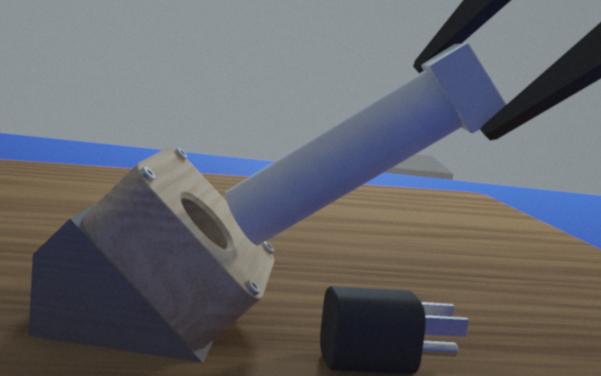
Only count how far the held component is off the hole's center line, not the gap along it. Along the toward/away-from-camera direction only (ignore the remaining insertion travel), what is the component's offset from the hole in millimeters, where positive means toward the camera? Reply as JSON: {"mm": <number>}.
{"mm": -1.9}
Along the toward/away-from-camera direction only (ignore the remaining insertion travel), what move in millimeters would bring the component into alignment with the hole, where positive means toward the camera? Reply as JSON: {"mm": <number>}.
{"mm": 1.9}
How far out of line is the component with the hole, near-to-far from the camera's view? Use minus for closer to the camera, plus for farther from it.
+1.9 mm
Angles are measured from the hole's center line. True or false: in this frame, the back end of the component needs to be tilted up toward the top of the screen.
True
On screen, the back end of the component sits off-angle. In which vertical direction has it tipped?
Down
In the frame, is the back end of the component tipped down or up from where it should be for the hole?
down
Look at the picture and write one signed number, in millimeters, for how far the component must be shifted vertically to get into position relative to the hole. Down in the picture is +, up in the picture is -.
-7.9 mm
